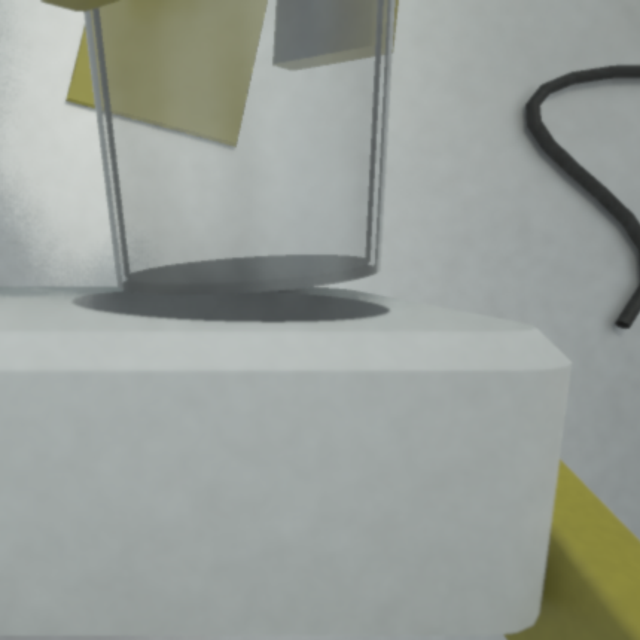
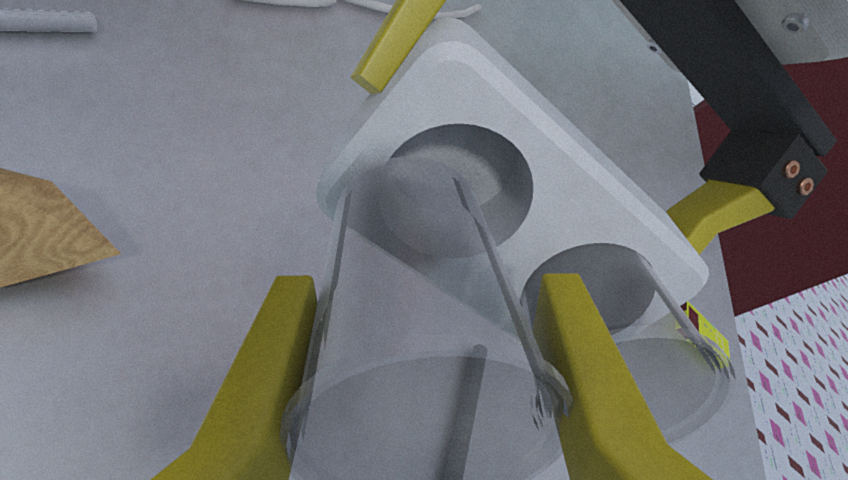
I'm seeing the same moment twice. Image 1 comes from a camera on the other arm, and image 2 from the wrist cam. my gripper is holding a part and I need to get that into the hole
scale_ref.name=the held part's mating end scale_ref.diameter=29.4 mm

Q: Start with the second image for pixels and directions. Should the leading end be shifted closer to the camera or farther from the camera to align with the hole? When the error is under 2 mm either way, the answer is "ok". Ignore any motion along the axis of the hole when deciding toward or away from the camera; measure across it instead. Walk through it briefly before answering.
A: The second image: leading end at [407, 219], hole at [455, 197]
The first image: leading end at [242, 276], hole at [222, 302]
Let g be the gap along the axis, d the offset away from the second image's camera, and s the offset to the right in the second image
s ≈ -10.0 mm
In the second image it looks 3.6 mm out along the axis: 0.51 g + 0.86 d + 0.09 s = 3.6
In the first image it looks 3.2 mm out along the axis: 0.99 g + 0.05 d - 0.09 s = 3.2
Solving: g = 2.1 mm, d = 4.0 mm
Answer: closer
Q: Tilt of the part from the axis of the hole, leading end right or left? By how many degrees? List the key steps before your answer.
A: Leading end at [407, 219]
30 mm back along its center line: [419, 331]
If it were straight, that would be at [401, 325]
The difference has a component of 16.7 px right
At about 6.42 px/mm, that's 16.7 / 6.42 = 2.6 mm
Its tail end leans asin(2.6 / 30) = 5° that way, so its leading end points left
Answer: left, 5°
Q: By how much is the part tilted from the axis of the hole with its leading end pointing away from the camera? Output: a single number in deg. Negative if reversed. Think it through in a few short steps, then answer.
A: Leading end at [407, 219]
30 mm back along its center line: [419, 331]
If it were straight, that would be at [401, 325]
The difference has a component of 6.5 px farther from the camera
At about 4.56 px/mm, that's 6.5 / 4.56 = 1.4 mm
Its tail end leans asin(1.4 / 30) = 3° that way, so its leading end points closer to the camera
Answer: -3
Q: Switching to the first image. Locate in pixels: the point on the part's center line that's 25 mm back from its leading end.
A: [233, 53]
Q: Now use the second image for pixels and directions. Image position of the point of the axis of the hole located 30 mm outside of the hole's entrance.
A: [466, 296]
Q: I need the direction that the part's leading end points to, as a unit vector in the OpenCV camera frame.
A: [-0.09, -0.60, 0.79]
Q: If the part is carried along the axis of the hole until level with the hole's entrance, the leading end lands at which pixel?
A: [407, 214]
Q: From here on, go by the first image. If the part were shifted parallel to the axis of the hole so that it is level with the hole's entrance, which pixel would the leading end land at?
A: [241, 294]
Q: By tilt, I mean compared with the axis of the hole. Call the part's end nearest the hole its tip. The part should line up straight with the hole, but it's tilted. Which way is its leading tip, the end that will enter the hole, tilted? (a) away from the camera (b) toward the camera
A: a
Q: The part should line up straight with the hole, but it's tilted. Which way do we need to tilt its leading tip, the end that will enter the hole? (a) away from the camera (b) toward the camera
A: b
